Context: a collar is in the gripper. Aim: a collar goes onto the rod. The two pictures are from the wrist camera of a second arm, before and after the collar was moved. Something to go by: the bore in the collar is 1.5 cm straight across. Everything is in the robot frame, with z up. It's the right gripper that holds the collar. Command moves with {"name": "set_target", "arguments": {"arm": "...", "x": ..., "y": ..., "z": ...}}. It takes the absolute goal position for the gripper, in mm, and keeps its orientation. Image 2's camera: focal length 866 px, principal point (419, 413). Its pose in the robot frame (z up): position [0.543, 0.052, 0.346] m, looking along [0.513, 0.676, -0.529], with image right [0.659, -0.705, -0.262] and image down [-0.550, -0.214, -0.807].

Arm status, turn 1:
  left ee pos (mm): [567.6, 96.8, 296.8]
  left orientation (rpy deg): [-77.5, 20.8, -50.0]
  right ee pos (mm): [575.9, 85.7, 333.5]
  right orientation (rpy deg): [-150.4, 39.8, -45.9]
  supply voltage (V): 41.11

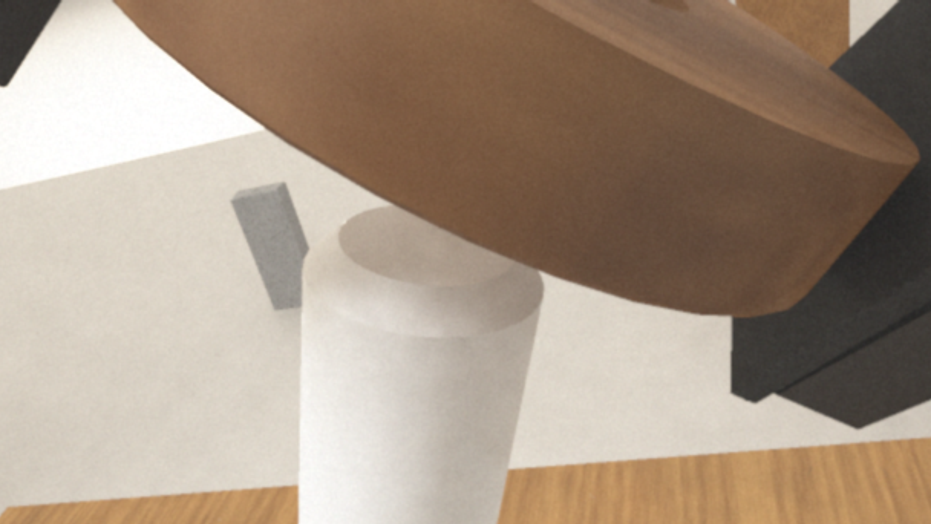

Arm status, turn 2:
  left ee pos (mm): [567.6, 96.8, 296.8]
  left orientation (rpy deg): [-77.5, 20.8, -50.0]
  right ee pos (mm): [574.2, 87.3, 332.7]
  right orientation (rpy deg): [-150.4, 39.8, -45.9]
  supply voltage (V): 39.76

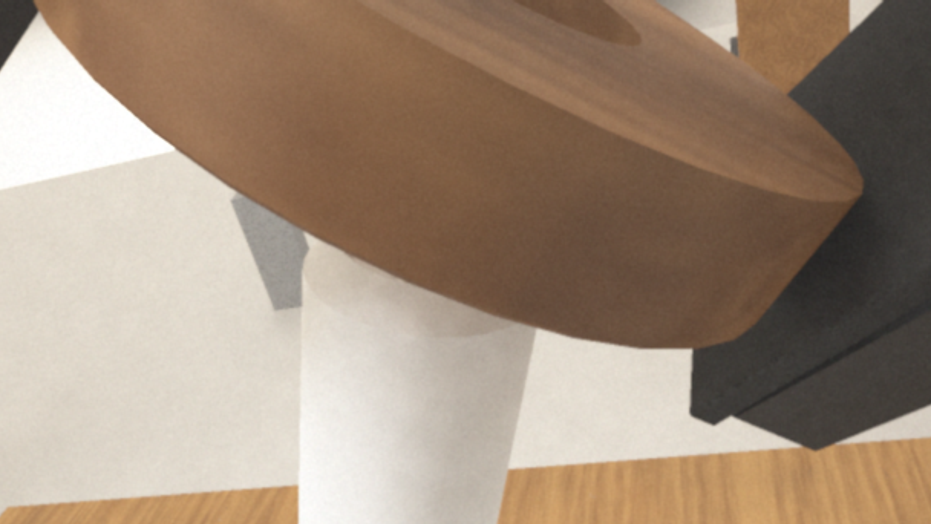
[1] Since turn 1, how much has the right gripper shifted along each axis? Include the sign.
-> [-1.7, 1.6, -0.8]
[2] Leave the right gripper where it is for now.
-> {"name": "set_target", "arguments": {"arm": "right", "x": 574.2, "y": 87.3, "z": 332.7}}
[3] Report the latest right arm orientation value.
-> [-150.4, 39.8, -45.9]
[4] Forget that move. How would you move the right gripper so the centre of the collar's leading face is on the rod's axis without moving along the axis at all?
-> {"name": "set_target", "arguments": {"arm": "right", "x": 576.8, "y": 88.8, "z": 332.7}}
